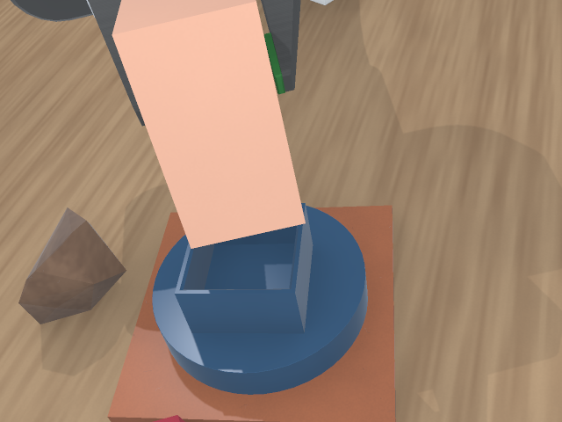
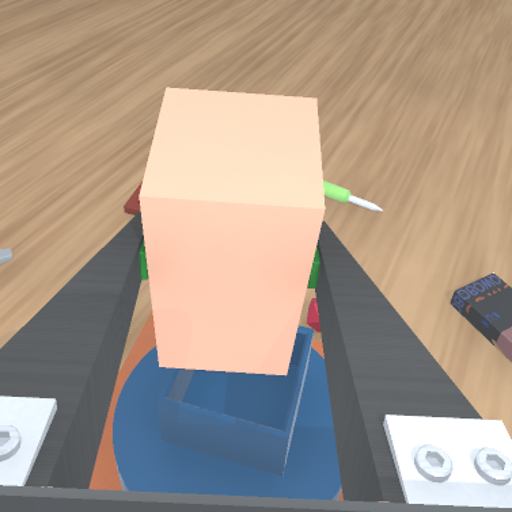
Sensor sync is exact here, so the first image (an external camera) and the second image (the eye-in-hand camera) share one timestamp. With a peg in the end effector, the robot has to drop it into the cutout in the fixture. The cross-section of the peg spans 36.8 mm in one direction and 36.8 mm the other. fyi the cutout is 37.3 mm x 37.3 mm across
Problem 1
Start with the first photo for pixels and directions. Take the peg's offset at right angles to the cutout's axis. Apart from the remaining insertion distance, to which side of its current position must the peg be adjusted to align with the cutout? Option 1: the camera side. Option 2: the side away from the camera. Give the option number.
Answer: 2

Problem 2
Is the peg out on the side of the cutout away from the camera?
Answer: No

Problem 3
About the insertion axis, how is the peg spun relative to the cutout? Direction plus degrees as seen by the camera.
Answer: CCW 14°

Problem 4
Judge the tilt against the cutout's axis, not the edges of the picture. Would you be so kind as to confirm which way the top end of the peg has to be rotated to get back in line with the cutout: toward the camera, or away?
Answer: Toward

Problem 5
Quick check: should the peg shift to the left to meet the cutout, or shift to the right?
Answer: It should shift to the left.
